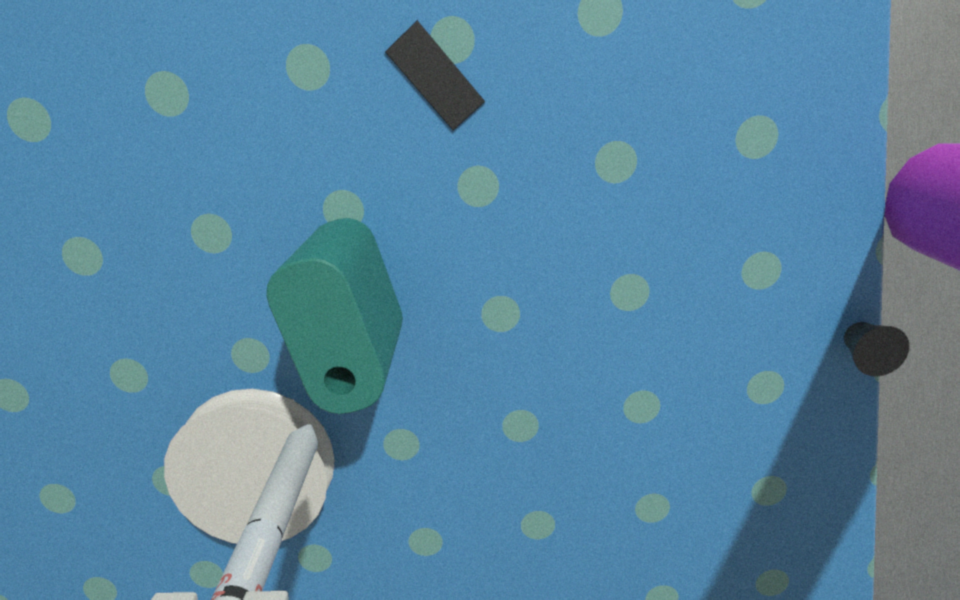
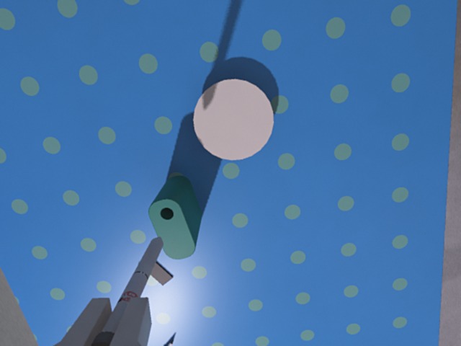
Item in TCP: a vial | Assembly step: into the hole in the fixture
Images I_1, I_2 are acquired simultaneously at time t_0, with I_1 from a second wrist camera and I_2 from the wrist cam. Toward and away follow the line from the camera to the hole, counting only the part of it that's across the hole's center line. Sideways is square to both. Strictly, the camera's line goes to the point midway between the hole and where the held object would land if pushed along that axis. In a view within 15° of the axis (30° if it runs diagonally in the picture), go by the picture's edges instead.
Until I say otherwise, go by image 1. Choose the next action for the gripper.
Shift the vial 3 mm right and 1 mm farther from the camera. Then push it straight in.
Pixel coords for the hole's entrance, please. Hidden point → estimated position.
[339, 380]
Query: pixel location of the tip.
[308, 427]
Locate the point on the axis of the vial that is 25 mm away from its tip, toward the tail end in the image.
[287, 478]
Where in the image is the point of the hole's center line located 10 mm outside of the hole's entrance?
[334, 393]
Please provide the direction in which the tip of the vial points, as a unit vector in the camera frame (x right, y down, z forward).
[-0.01, -0.36, 0.93]
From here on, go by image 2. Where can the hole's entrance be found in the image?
[167, 213]
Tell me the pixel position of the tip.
[159, 238]
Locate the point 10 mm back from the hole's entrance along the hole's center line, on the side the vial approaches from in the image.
[164, 219]
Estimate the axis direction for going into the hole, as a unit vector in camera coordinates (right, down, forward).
[0.00, -0.30, 0.96]
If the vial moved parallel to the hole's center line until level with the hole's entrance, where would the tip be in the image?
[169, 216]
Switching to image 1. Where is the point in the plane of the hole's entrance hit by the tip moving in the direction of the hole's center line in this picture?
[332, 375]
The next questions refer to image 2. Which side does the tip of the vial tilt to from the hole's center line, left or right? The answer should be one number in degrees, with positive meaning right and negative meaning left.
0.9
